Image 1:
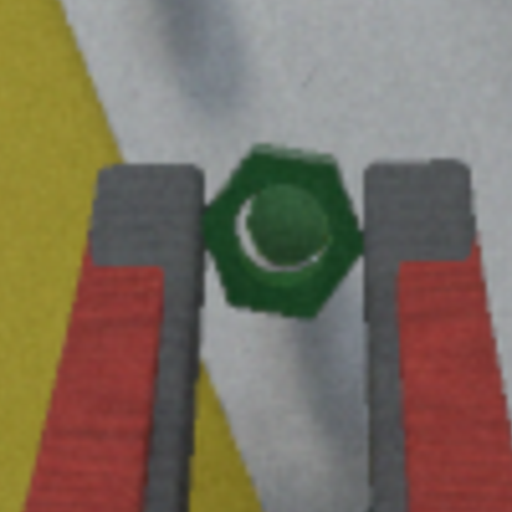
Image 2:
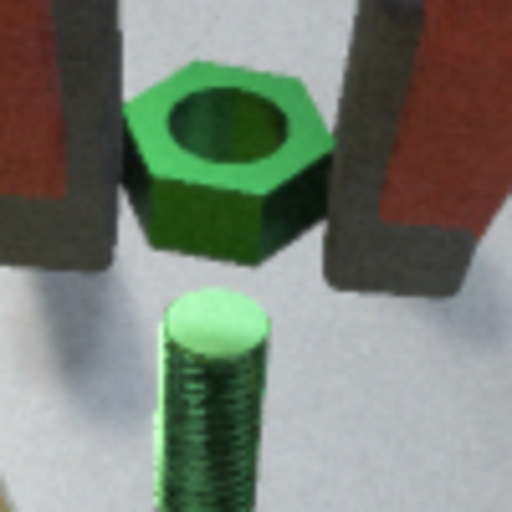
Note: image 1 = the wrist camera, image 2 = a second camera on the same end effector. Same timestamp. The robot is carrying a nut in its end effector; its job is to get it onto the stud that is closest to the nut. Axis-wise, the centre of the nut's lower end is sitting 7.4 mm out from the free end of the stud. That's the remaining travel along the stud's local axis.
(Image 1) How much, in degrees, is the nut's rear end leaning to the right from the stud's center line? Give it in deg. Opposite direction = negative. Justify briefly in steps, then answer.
Leading end at [283, 222]
10 mm back along its center line: [281, 248]
If it were straight, that would be at [280, 242]
The difference has a component of 1.2 px to the right
At about 15.78 px/mm, that's 1.2 / 15.78 = 0.1 mm
Its rear end leans asin(0.1 / 10) = 1° that way, so its leading end points to the left
=> 1
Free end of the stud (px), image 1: [287, 222]
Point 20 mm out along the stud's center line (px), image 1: [280, 262]
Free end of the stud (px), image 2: [216, 321]
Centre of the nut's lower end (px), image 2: [222, 203]
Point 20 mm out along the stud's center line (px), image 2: [237, 4]
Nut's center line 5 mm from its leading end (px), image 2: [228, 126]
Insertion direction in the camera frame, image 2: [-0.05, 0.72, 0.69]
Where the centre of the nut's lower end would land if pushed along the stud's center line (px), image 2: [215, 311]
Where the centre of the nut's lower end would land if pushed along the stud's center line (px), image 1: [286, 210]

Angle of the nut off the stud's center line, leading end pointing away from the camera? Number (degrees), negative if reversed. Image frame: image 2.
2
